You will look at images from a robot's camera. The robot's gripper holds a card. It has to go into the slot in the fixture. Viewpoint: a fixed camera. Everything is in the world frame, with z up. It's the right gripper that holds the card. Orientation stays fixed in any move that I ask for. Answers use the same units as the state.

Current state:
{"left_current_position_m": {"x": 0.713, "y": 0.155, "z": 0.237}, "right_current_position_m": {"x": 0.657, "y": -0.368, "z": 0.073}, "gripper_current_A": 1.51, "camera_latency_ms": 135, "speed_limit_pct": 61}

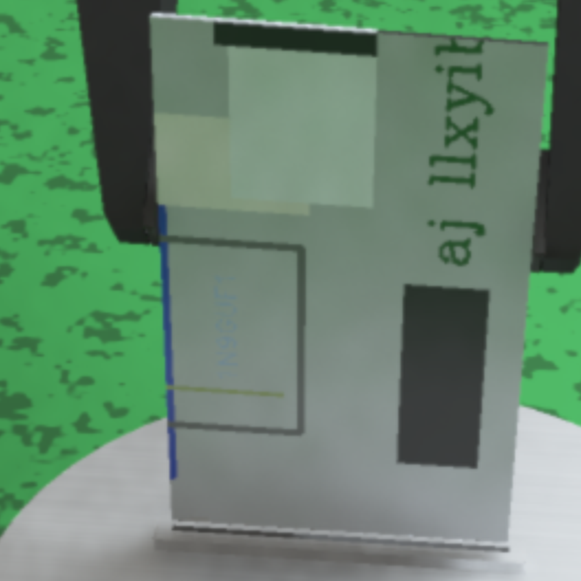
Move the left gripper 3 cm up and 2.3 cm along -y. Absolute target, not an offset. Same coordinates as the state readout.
{"x": 0.713, "y": 0.132, "z": 0.267}

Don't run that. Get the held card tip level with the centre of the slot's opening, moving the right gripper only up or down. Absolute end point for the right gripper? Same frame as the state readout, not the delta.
{"x": 0.657, "y": -0.368, "z": 0.071}
